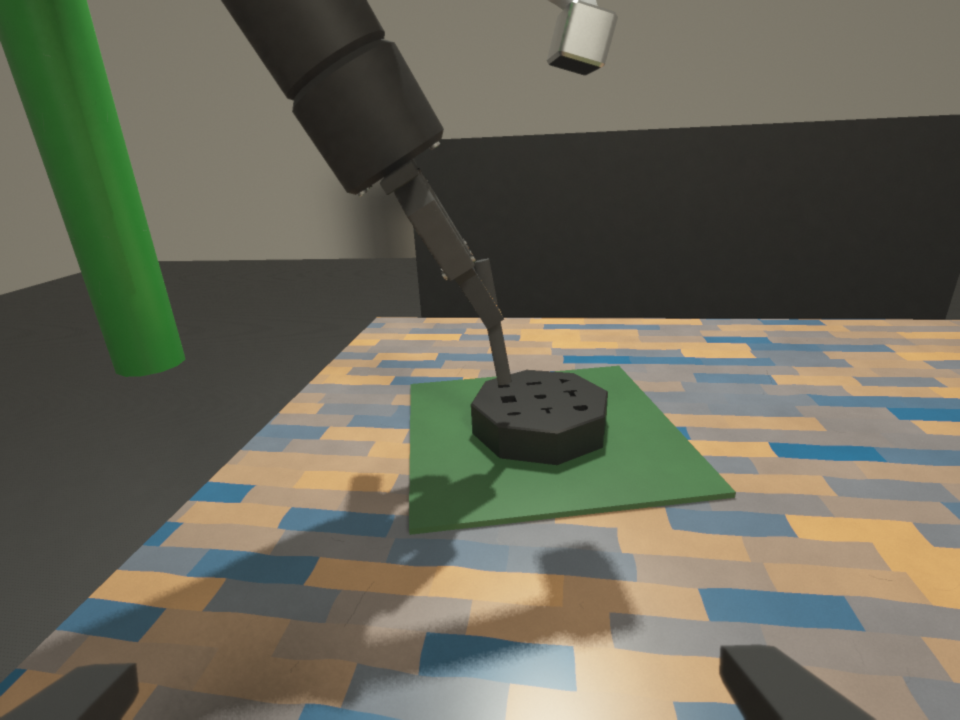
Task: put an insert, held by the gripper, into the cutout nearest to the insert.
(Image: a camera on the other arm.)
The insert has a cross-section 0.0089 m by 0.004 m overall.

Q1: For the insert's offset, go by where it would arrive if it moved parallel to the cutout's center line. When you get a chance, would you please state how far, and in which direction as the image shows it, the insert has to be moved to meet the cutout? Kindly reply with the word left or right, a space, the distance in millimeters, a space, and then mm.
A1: right 5 mm
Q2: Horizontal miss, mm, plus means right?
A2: -5 mm
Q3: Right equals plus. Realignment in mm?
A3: 5 mm
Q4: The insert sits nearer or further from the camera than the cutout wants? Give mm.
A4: Nearer, 3 mm.
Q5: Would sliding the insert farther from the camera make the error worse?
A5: No
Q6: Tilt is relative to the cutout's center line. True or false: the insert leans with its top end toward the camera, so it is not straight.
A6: True
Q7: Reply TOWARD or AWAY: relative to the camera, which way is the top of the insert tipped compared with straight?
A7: TOWARD
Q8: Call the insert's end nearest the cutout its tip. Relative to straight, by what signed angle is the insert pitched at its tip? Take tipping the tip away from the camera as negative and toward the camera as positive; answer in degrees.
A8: -2°
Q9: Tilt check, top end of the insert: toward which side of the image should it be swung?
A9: Right
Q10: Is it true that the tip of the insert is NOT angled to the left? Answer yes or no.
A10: yes
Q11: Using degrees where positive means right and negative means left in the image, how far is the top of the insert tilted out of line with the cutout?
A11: -8°
